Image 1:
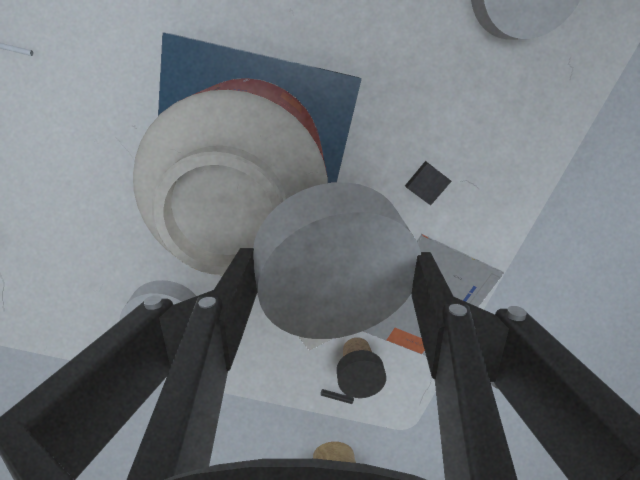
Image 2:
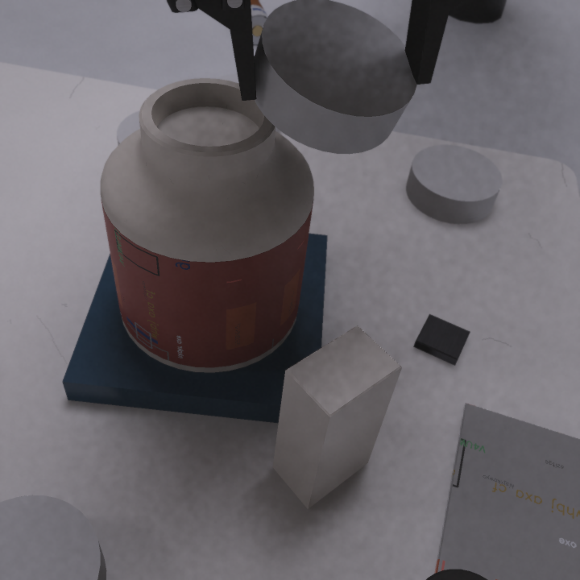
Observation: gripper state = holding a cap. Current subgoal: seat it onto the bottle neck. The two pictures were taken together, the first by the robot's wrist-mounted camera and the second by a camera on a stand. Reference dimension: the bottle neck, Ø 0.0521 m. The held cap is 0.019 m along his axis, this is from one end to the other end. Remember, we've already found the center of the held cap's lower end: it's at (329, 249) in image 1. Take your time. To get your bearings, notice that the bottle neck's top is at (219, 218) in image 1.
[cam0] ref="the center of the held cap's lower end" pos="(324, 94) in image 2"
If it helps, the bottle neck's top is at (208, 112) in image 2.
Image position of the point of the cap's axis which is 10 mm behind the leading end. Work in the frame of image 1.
(335, 266)
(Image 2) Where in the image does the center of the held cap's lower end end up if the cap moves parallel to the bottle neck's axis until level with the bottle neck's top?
(320, 123)
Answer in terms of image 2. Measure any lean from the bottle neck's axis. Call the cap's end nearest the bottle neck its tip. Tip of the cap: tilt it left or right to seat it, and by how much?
Right by 12°
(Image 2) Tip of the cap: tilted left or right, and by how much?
Left by 12°
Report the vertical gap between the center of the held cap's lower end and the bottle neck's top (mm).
12.6
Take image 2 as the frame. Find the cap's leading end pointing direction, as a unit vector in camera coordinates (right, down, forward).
[-0.28, 0.49, 0.83]
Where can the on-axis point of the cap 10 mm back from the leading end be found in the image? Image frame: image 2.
(333, 74)
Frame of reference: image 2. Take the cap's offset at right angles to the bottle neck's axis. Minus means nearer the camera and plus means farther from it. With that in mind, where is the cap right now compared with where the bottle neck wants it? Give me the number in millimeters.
-1.6 mm
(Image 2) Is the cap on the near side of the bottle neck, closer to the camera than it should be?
Yes
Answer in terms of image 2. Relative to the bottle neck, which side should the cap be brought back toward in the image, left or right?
Left
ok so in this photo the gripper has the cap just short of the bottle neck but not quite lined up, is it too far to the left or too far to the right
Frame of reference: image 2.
too far to the right
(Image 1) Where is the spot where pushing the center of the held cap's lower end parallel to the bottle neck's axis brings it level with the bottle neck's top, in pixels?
(327, 235)
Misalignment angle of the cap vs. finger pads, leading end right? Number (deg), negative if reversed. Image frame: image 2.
-15
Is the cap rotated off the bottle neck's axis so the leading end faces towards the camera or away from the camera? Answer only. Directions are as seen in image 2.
away
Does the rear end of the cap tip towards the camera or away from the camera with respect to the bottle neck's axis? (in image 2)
towards
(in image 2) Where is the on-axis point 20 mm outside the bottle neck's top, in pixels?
(207, 64)
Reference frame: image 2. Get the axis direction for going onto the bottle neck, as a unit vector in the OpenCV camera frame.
[-0.08, 0.67, 0.74]
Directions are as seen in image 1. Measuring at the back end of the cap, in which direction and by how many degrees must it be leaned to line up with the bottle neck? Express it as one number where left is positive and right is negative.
+12°
